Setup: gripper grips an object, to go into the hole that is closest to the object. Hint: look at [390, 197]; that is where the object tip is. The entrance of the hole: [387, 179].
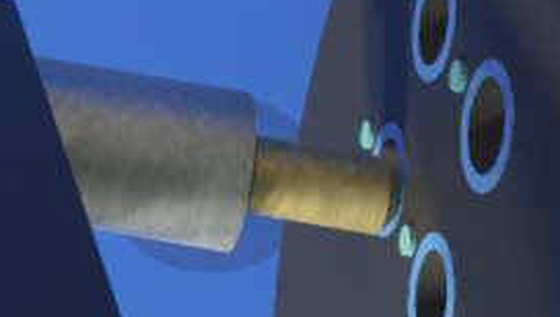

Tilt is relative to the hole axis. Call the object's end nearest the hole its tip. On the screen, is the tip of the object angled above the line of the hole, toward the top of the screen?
No

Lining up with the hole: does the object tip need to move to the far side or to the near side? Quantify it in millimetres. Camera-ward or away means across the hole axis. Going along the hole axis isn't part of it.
Far side, 1.9 mm

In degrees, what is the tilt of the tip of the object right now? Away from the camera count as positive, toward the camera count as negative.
-3°

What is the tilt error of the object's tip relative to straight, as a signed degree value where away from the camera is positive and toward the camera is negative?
-3°

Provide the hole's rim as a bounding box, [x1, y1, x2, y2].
[373, 137, 401, 222]

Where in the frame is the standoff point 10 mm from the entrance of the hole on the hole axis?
[251, 160]

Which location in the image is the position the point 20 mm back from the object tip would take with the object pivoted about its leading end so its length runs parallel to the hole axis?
[114, 158]

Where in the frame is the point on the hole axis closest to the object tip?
[383, 179]

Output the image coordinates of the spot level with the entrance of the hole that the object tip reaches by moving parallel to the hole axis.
[393, 198]

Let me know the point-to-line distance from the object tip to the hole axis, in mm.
2.3 mm
